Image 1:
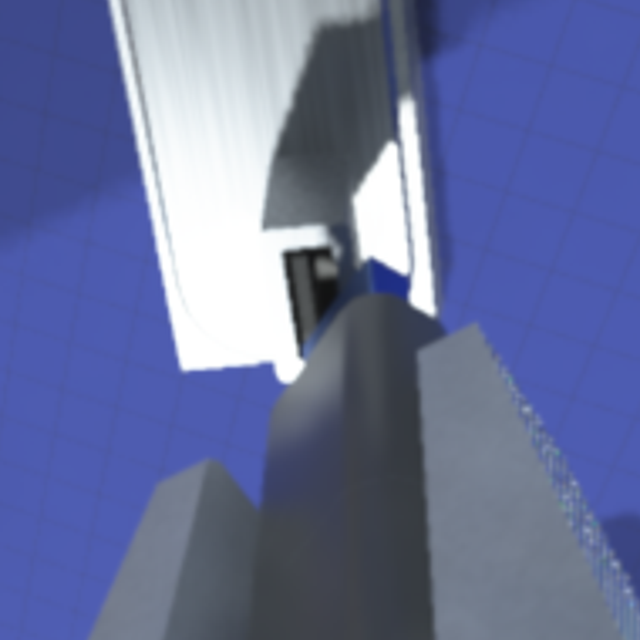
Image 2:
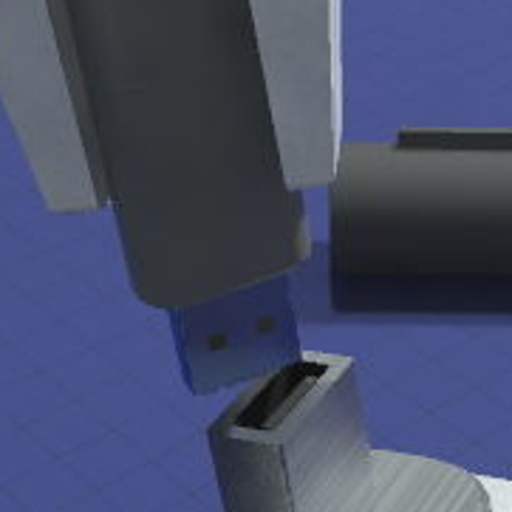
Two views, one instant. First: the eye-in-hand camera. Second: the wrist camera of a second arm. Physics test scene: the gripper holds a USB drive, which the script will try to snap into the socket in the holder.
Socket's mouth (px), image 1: (314, 304)
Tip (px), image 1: (355, 310)
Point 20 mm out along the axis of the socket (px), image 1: (308, 427)
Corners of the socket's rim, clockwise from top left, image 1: (279, 248), (332, 243), (348, 357), (296, 362)
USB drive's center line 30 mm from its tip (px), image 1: (360, 526)
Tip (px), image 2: (243, 371)
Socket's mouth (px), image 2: (281, 394)
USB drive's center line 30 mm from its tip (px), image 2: (189, 109)
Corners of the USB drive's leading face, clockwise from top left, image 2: (182, 380), (288, 342), (304, 361), (196, 400)
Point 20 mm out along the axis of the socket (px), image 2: (247, 225)
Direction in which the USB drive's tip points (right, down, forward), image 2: [0.12, 0.89, 0.44]
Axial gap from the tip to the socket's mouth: 2 mm
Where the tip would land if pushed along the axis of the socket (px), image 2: (247, 389)
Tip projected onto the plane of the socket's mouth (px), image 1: (355, 298)
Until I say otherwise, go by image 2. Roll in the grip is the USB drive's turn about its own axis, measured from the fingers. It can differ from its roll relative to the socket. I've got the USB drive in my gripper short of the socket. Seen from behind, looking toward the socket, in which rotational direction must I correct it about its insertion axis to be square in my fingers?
Clockwise
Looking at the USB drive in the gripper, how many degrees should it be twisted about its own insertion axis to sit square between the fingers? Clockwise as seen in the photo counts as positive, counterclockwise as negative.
26.7°
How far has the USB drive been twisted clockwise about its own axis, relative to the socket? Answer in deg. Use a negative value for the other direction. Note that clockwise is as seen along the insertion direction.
38.5
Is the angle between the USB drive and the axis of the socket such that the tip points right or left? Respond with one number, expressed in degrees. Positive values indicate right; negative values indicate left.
-0.1
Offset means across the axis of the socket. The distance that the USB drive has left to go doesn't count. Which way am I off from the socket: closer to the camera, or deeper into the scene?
Deeper into the scene.
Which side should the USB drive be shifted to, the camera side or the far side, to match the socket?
The camera side, 2 mm.
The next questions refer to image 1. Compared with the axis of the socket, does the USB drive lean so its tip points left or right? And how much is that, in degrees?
0.0°
